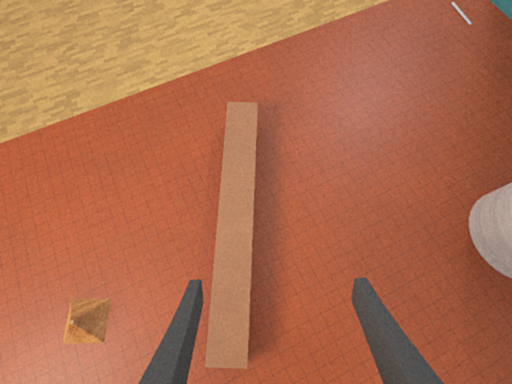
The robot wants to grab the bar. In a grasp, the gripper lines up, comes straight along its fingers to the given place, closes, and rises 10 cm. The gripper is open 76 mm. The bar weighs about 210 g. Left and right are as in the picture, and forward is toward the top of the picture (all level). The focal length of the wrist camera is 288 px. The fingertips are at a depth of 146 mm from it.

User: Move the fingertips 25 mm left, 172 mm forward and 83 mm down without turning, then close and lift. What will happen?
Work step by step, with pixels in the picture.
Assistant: Open fingertips: (204, 109) and (280, 108)
Their height above the table: 40 mm
Way in: clear.
Between the pads: nothing. They close 6 mm to the side of it.
Answer: The fingers miss it, and close on air.

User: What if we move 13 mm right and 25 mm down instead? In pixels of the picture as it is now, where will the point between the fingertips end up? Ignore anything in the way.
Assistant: (297, 290)

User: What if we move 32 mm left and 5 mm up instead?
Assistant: (212, 289)
